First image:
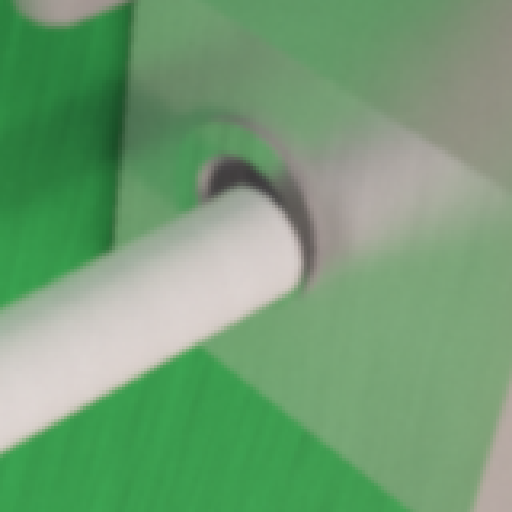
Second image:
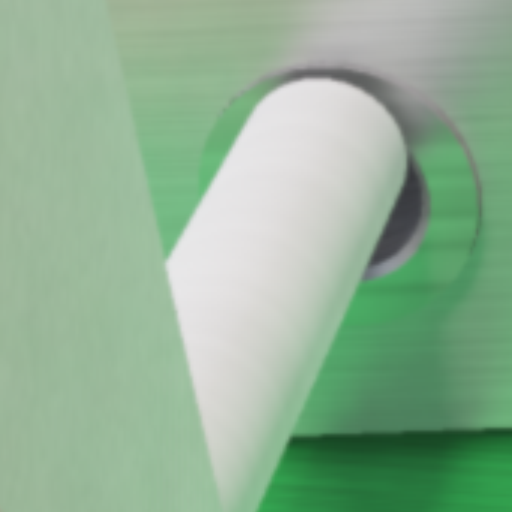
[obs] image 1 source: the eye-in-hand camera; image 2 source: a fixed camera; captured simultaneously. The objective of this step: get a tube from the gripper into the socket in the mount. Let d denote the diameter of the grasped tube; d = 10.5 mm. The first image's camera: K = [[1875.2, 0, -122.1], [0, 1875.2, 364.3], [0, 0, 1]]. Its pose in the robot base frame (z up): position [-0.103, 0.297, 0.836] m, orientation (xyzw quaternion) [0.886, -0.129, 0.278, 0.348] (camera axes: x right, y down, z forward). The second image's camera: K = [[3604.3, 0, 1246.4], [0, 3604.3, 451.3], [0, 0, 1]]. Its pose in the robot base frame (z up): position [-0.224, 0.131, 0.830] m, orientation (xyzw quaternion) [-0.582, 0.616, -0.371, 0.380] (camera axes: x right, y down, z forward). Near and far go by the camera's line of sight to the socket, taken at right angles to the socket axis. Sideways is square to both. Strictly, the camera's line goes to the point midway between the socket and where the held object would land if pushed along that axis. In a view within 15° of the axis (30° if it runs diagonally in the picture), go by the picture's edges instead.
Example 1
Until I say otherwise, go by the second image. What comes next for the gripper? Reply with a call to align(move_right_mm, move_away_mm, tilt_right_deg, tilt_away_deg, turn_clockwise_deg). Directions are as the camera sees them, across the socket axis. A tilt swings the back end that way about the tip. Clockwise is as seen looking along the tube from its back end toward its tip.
align(2.1, 3.0, -2, 1, 0)
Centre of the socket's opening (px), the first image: (242, 214)
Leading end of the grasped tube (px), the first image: (258, 241)
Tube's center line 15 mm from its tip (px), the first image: (131, 309)
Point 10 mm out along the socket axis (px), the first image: (161, 256)
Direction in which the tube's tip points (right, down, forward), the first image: [0.82, -0.42, 0.39]
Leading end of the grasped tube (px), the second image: (325, 155)
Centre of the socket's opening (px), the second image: (338, 198)
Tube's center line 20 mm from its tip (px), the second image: (262, 277)
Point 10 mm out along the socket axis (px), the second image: (304, 257)
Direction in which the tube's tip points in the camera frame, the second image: [-0.04, -0.44, 0.90]
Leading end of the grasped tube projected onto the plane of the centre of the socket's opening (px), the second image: (330, 146)
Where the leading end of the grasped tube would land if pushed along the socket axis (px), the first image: (270, 234)
